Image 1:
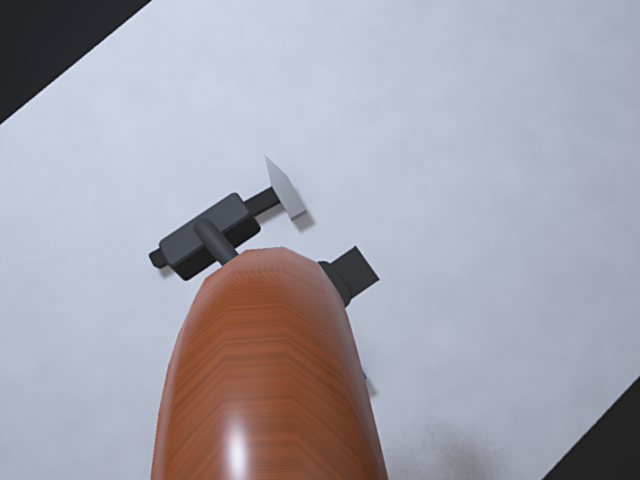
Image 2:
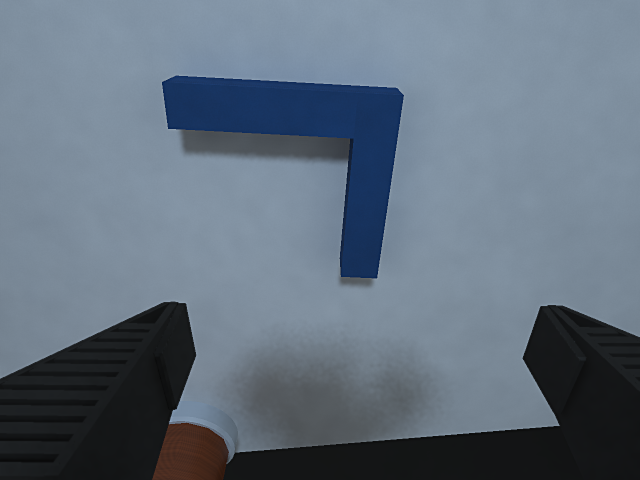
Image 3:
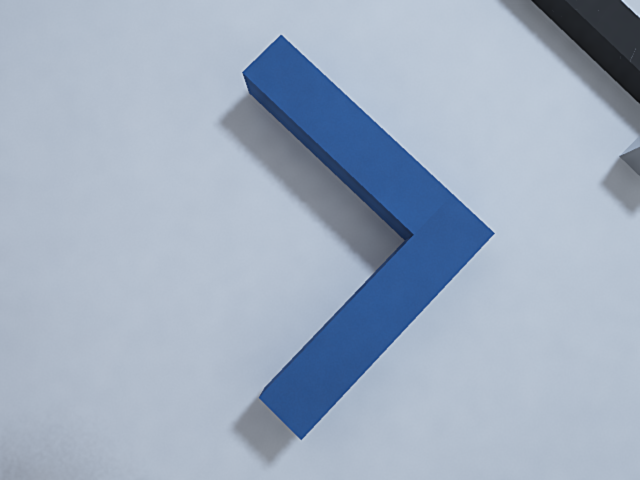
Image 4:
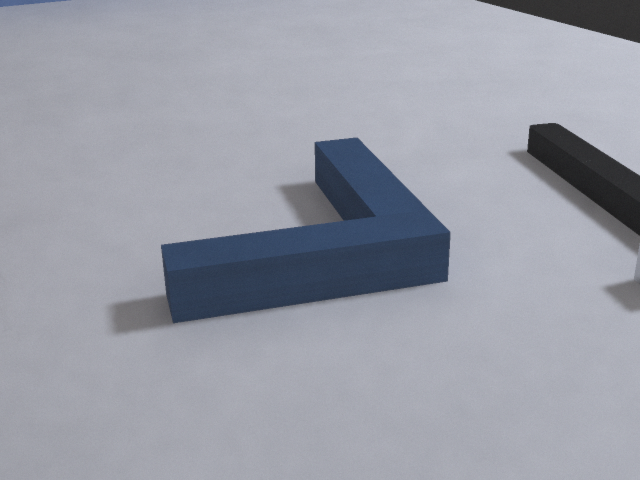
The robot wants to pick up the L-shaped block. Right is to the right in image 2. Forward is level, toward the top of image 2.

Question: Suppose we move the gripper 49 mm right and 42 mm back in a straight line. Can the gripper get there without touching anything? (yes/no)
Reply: yes
